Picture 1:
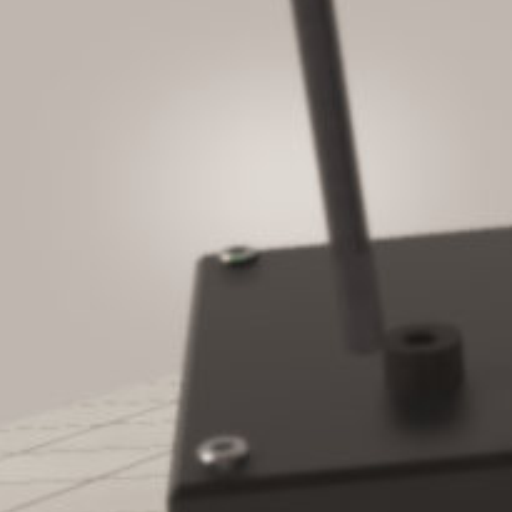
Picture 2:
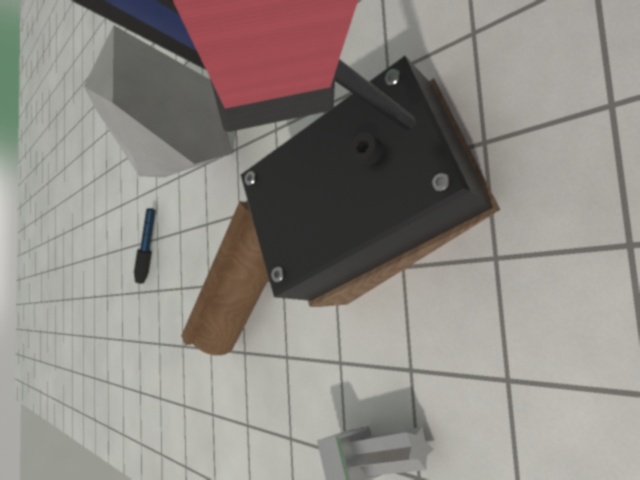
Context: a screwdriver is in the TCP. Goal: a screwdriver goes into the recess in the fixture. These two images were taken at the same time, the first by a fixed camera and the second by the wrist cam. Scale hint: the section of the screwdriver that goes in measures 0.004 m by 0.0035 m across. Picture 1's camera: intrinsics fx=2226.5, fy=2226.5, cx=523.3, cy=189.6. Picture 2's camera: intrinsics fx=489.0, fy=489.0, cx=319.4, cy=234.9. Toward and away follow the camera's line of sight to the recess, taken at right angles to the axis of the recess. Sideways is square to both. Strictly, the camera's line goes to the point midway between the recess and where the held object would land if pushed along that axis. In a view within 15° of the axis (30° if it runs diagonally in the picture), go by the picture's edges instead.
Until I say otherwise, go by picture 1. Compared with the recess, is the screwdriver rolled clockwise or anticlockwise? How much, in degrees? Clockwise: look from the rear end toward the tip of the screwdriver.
0°
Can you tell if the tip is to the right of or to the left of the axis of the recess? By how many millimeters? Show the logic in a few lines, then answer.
Tip at x=366, y=348, recess at x=421, y=337
Gap along the axis ≈ 5.8 mm
Pushed straight in, it lands at x=371, y=404
Its miss has a component of 55.8 px to the left
Scale that way ≈ 10.1 px/mm
Offset = 55.8 / 10.1 = 5.5 mm
Answer: 5.5 mm left
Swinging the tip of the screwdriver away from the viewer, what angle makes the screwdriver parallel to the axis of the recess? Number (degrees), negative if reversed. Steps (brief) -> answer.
If it were straight, the screwdriver would be seen about 69° from end-on
It's seen about 69° from end-on
Its rear end leans 69 - 69 = 0°
Answer: 0
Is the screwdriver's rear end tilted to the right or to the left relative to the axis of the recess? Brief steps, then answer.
Tip at x=366, y=348
30 mm back along its center line: x=318, y=42
If it were straight, that would be at x=337, y=41
The difference has a component of 19.2 px to the left
At about 11.05 px/mm, that's 19.2 / 11.05 = 1.7 mm
Its rear end leans asin(1.7 / 30) = 3° that way, so its tip points to the right
Answer: left
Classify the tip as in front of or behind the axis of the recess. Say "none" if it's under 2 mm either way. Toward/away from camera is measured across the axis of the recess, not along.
in front
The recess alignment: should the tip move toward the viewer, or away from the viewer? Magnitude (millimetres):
16.6 mm away
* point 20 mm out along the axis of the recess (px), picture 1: x=405, y=151
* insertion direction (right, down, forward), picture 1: [0.06, 0.95, 0.30]
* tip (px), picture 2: x=409, y=123
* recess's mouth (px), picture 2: x=362, y=146
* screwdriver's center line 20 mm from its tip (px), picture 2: x=373, y=97
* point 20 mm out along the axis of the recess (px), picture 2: x=323, y=122
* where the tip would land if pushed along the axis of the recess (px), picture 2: x=418, y=130
